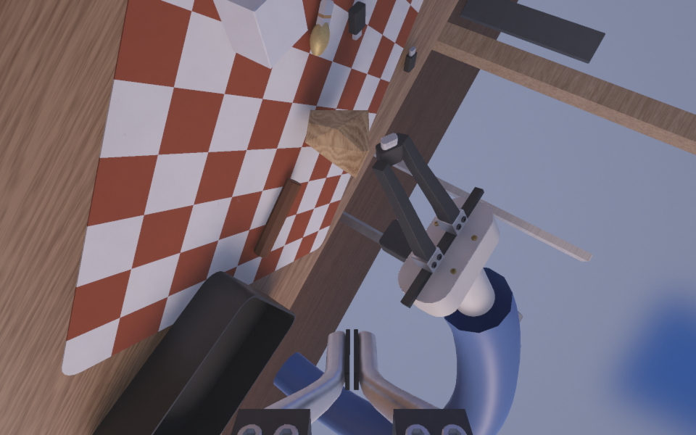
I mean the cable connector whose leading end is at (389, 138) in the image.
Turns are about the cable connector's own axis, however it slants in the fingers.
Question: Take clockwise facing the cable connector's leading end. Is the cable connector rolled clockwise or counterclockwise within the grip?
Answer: Clockwise
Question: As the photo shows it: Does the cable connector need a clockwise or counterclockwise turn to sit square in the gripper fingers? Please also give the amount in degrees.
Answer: Counterclockwise, 30°
